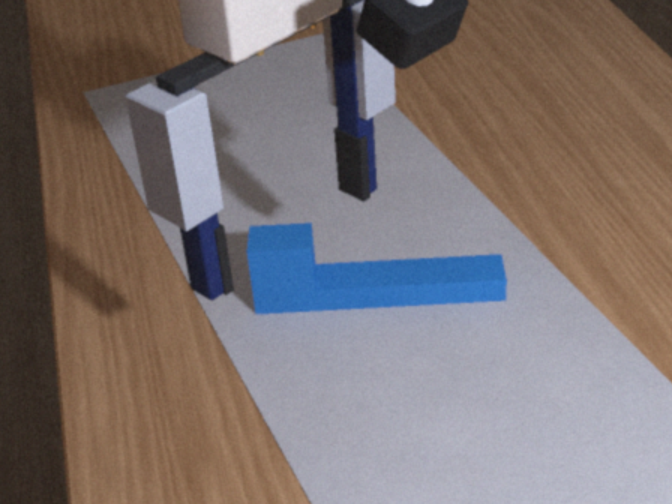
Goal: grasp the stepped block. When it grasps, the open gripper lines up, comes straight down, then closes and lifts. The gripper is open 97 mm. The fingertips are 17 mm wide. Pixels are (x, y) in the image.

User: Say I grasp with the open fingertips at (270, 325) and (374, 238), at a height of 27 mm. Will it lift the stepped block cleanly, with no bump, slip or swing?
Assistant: No.
